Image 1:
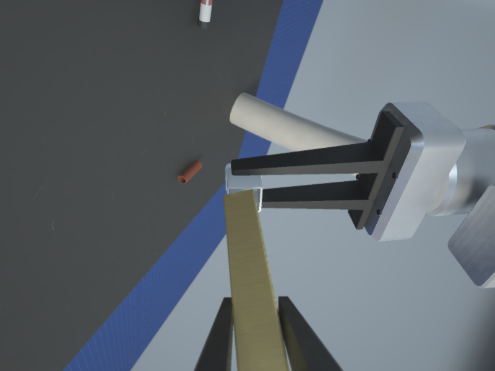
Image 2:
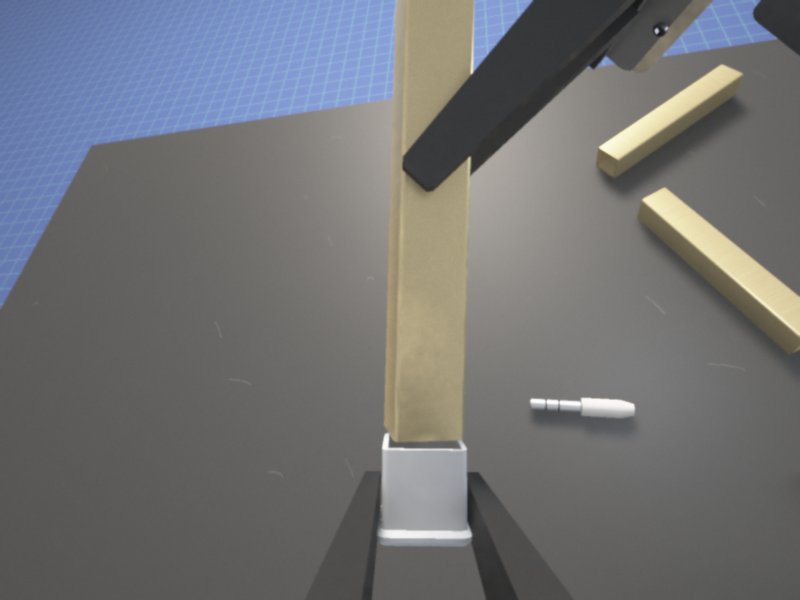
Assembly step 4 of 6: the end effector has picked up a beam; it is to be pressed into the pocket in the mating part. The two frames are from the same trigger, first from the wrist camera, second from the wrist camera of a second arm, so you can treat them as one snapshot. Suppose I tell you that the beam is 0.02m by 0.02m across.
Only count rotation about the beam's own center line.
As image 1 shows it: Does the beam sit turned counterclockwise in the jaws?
Yes
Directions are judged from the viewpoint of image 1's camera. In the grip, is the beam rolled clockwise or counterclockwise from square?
Counterclockwise
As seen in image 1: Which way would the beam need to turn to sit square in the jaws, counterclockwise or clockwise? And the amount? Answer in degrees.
10 degrees clockwise
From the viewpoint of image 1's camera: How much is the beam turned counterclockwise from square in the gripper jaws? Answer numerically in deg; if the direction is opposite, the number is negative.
10
